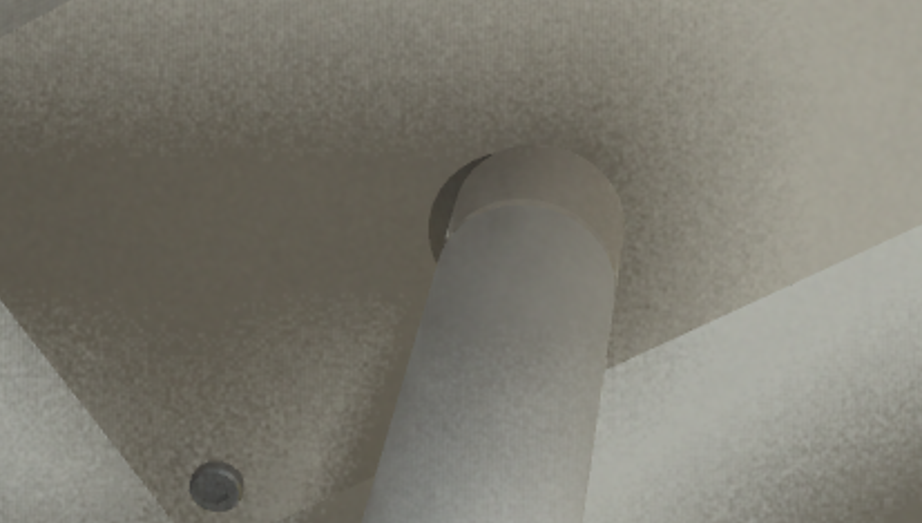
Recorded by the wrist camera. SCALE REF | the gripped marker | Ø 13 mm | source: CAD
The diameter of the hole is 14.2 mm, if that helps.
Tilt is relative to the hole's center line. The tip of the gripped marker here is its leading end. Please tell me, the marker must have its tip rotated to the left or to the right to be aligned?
To the left.
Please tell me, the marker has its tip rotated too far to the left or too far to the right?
Too far to the right.
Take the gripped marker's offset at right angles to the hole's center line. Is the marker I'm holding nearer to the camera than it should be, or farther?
It's nearer than it should be.
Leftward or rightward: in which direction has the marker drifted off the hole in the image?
Rightward
